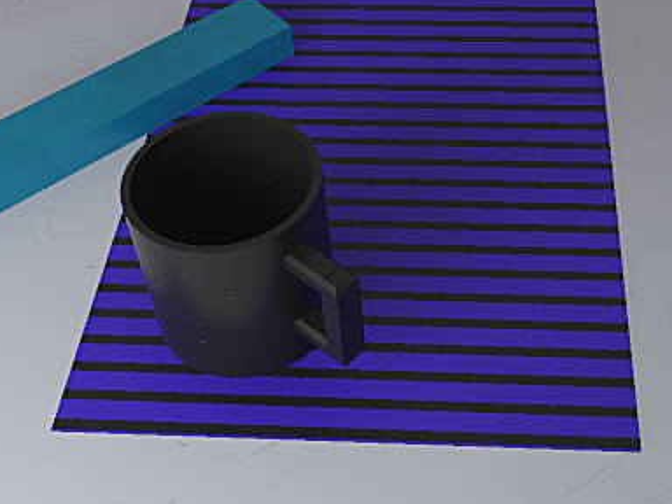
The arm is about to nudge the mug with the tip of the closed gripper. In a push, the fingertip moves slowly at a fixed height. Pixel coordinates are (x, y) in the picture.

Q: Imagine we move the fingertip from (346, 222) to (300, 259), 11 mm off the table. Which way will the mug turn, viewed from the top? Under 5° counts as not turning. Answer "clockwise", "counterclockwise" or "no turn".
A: no turn
